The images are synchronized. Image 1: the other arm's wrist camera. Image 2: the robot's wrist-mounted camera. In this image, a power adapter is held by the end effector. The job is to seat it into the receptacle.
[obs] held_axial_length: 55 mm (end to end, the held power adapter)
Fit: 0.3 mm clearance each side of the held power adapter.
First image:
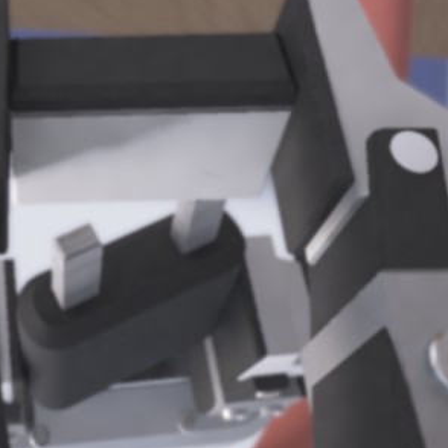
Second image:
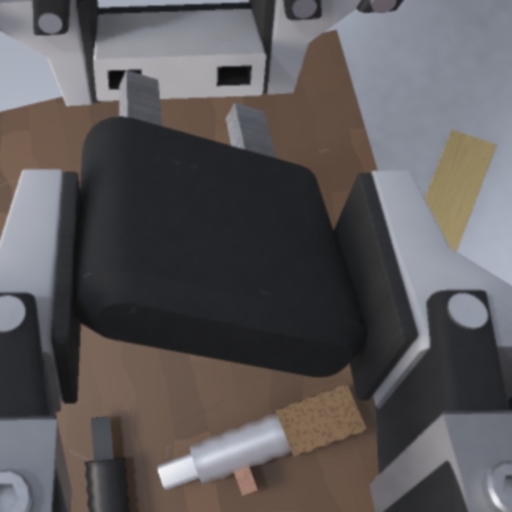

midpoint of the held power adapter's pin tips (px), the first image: (143, 210)
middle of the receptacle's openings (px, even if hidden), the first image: (133, 170)
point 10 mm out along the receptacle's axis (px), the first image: (128, 208)
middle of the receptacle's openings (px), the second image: (179, 77)
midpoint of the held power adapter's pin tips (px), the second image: (192, 97)
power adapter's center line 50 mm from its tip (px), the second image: (224, 312)
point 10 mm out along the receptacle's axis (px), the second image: (182, 105)
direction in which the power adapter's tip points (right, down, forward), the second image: [-0.04, -0.67, 0.75]
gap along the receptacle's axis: 9.1 mm
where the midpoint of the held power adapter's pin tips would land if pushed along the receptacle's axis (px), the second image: (189, 72)
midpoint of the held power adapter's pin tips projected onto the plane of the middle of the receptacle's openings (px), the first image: (149, 176)
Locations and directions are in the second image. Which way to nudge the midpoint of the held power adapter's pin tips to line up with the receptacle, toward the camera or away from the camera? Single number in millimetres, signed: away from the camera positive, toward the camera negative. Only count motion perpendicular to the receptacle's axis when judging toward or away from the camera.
0.9
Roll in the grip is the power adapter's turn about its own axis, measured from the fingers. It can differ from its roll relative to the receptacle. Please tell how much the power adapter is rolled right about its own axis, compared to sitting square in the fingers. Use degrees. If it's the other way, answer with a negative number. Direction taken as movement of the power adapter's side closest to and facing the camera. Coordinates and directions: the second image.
19
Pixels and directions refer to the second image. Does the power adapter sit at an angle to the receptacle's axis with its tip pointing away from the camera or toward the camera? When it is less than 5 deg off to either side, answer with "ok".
ok
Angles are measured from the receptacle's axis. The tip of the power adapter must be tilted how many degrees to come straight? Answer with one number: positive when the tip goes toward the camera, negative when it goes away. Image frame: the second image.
-2°
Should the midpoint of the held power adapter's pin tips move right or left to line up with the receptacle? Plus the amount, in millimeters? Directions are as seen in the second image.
left, 2.1 mm
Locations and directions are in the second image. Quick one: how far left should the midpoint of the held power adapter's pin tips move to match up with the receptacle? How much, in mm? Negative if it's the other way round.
2.1
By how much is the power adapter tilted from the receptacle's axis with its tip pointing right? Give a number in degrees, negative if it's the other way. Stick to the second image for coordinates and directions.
-1
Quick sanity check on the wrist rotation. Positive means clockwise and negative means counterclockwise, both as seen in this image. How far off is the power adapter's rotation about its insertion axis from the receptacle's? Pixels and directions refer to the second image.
23°
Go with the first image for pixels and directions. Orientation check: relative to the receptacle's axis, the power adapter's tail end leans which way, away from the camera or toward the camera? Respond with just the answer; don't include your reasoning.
away
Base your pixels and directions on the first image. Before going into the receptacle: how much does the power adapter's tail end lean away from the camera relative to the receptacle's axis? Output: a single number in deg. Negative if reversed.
2
